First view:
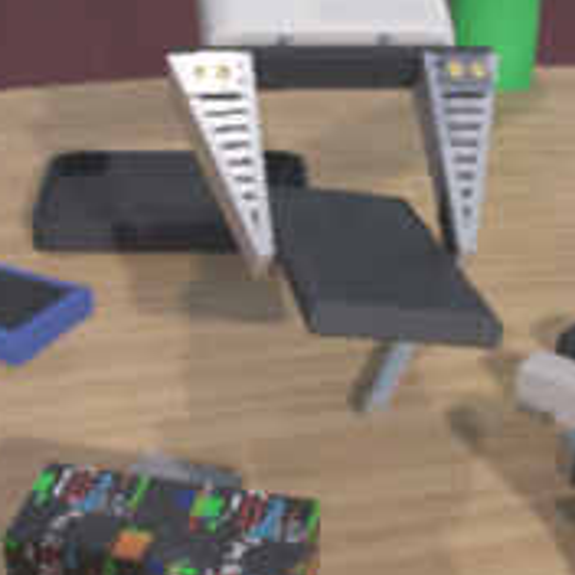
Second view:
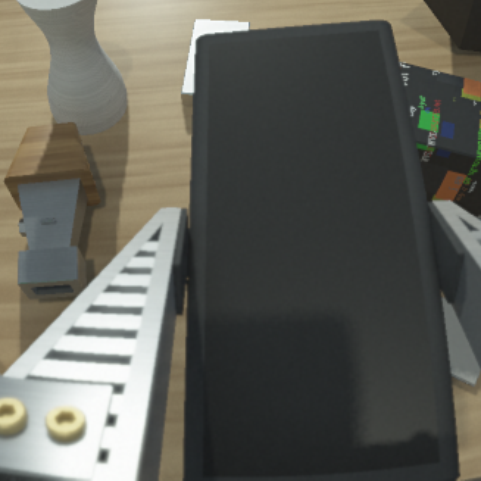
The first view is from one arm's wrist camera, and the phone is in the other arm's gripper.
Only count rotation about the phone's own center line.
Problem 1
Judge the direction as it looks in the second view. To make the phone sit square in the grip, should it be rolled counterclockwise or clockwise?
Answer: Clockwise

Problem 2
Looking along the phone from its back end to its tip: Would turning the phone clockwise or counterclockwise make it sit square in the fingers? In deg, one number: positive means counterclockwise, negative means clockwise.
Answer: -7

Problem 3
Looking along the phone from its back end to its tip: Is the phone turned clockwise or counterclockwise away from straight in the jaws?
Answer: Counterclockwise

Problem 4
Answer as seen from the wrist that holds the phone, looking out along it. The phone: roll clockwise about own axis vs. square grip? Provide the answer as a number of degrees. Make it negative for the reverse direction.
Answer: -7
